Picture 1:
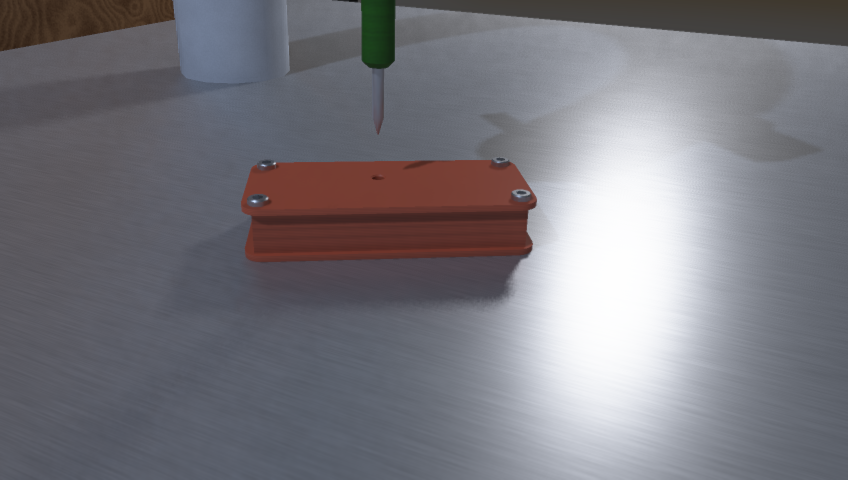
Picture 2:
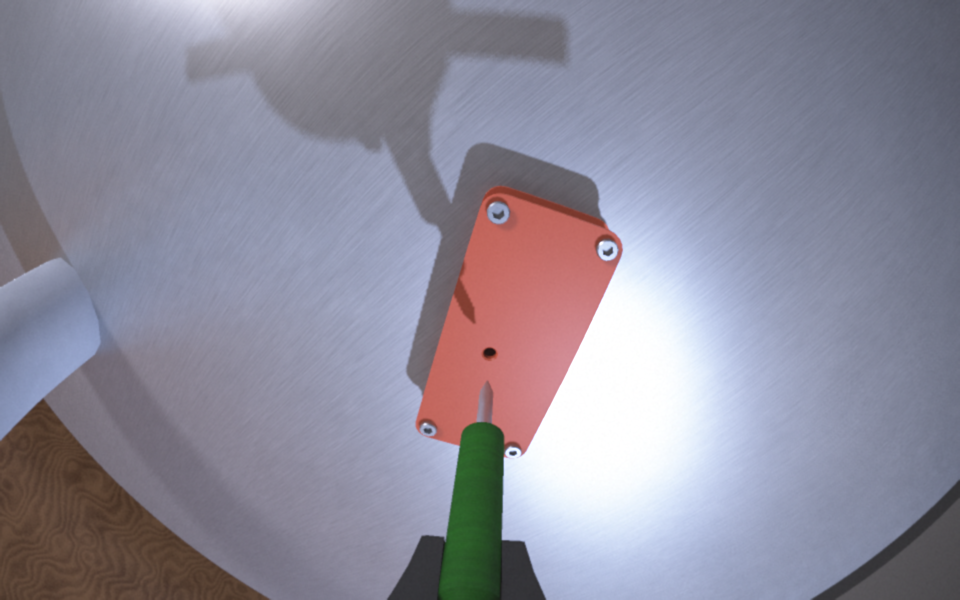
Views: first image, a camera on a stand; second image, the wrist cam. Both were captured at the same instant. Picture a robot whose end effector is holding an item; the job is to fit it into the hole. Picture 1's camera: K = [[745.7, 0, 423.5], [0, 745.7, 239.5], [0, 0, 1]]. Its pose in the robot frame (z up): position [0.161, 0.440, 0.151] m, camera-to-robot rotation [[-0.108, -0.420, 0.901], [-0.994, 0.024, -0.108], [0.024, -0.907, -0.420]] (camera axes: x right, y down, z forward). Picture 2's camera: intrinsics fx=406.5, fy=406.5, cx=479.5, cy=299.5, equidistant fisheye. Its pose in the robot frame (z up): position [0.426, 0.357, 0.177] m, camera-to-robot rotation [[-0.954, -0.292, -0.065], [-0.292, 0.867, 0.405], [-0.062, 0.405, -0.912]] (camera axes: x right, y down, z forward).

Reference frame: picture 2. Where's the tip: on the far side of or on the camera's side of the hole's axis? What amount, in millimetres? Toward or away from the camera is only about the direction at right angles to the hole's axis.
0 mm
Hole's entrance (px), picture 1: x=378, y=177
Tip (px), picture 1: x=378, y=134
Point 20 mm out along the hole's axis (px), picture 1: x=378, y=122
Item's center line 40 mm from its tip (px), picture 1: x=378, y=14
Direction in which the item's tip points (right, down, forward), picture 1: [-0.03, 0.91, 0.42]
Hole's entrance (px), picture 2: x=489, y=354
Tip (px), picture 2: x=487, y=381
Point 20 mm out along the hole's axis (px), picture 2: x=486, y=389
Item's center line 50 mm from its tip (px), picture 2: x=475, y=517
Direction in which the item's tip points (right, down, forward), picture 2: [0.06, -0.40, 0.91]
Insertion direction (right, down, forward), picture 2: [0.06, -0.41, 0.91]
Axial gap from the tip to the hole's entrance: 16 mm
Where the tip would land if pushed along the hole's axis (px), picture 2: x=489, y=354
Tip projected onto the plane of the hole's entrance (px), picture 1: x=378, y=177
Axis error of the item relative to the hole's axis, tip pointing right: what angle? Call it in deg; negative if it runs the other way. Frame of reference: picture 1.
0
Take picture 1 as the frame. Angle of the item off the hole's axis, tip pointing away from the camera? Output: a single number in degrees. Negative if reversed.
0
